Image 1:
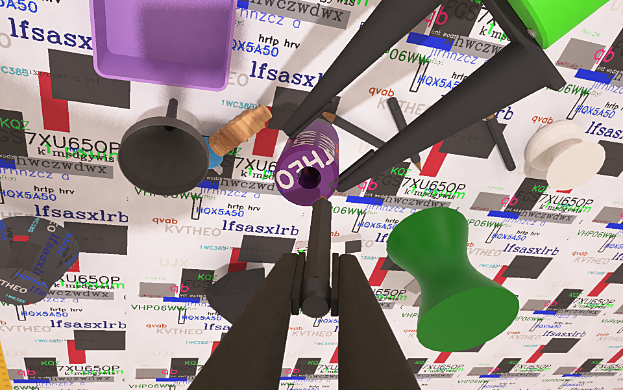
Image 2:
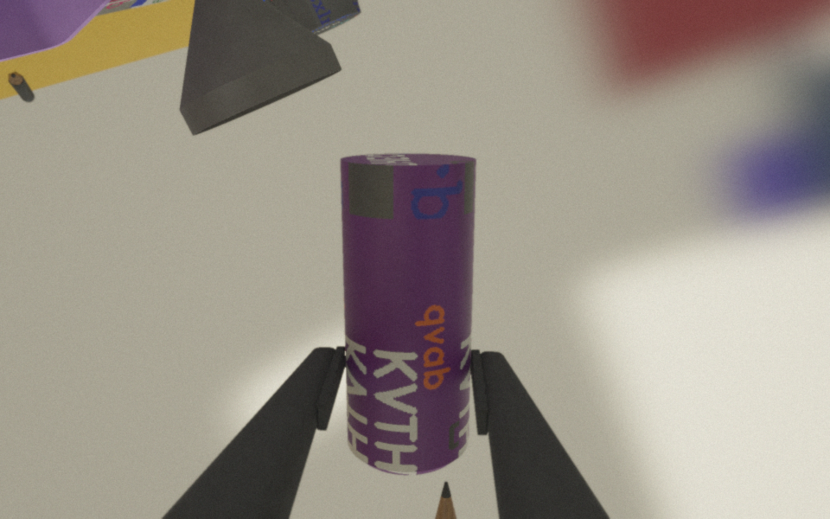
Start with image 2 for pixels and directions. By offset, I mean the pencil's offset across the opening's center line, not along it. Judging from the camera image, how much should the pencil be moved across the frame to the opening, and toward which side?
9.3 mm toward the left

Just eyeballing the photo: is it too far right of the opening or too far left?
It's too far right.

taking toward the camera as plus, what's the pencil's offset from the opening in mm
+1.8 mm

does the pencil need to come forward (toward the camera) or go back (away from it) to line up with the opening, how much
back, 1.8 mm
